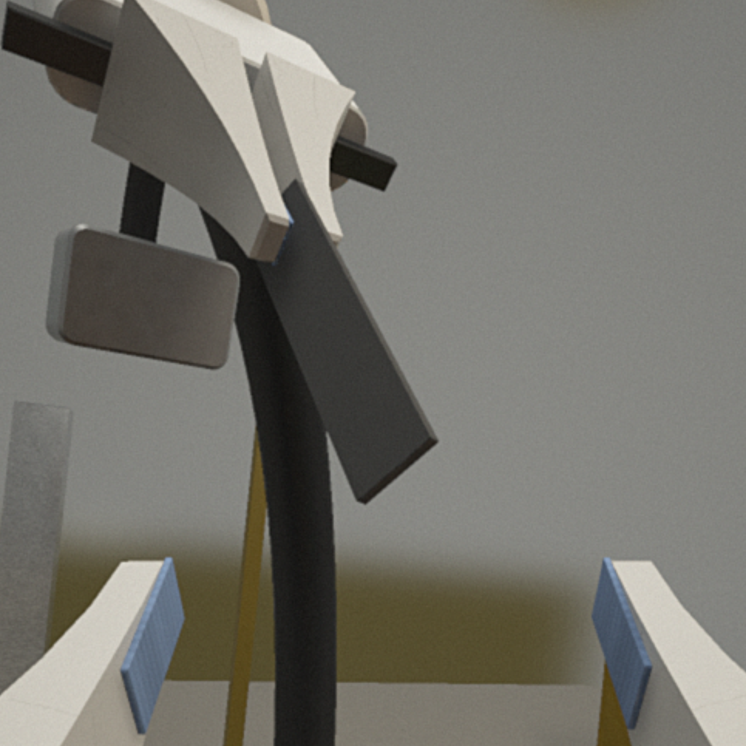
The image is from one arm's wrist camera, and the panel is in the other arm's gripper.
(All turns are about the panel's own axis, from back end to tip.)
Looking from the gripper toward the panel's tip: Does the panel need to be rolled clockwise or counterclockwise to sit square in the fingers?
Clockwise

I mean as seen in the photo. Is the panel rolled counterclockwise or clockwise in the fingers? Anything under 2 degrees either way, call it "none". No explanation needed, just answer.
Clockwise

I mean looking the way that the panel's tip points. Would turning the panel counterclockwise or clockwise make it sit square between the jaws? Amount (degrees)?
Clockwise, 20 degrees
